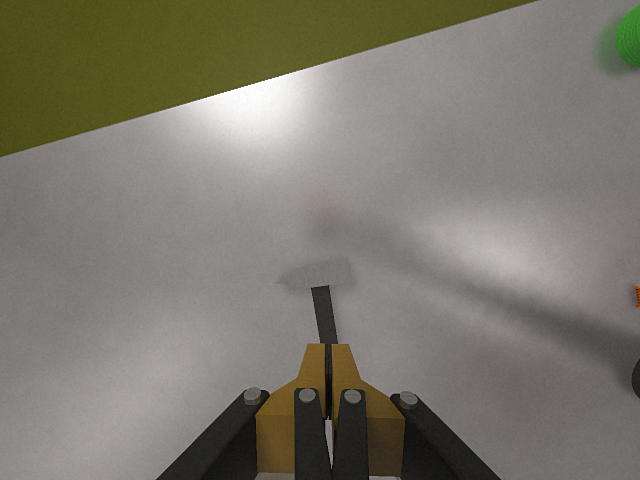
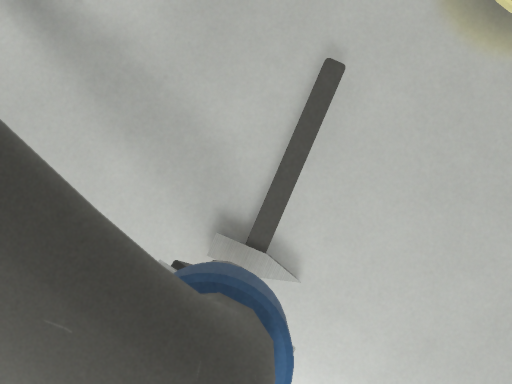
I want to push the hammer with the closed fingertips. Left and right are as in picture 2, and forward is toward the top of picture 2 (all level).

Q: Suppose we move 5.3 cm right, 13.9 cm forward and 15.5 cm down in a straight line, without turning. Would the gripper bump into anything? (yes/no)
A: no
